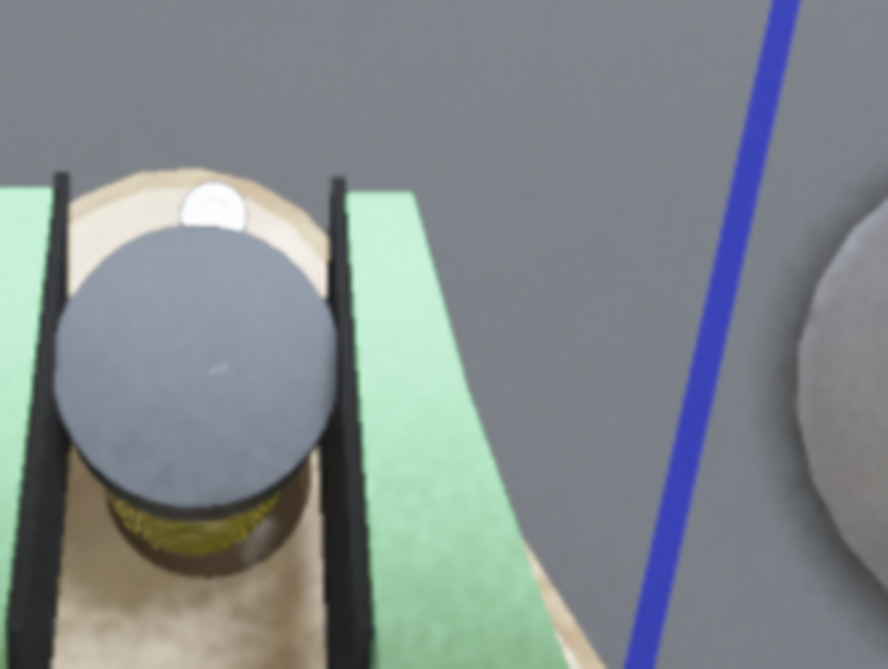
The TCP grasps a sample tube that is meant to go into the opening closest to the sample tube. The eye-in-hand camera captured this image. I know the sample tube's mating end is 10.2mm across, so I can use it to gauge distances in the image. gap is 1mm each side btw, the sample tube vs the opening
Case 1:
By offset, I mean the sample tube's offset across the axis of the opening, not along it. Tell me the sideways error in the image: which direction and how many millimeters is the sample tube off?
Left, 1 mm

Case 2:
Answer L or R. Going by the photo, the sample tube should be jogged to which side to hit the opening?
R
